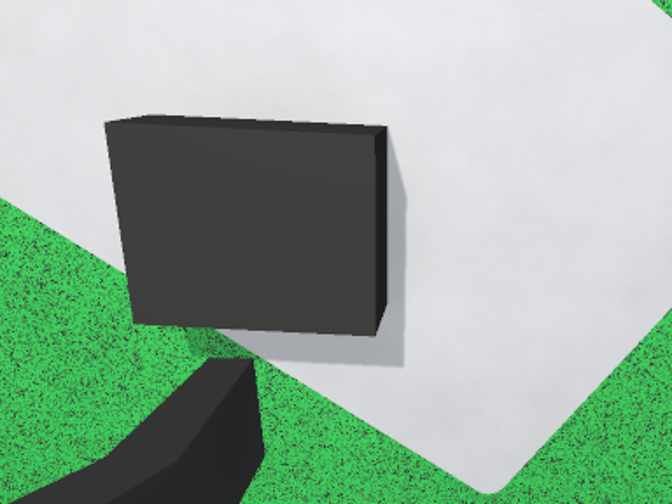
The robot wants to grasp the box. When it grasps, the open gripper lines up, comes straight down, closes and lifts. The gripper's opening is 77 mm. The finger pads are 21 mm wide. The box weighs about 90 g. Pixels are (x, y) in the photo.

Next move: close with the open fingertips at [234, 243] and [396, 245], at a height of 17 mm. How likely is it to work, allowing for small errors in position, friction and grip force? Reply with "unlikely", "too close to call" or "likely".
unlikely
